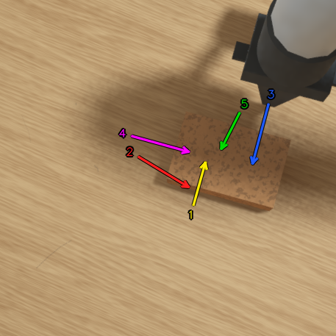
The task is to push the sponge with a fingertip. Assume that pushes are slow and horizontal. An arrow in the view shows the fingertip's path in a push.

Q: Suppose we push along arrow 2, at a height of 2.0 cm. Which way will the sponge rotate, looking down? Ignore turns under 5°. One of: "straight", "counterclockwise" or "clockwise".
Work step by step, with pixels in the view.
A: The push goes from (138, 157) to (188, 186).
In the view, it goes mostly right.
The center of mass is at (228, 161).
The push's line passes below the center of mass.
Pushing right, below the center of mass, turns it counterclockwise.
Answer: counterclockwise
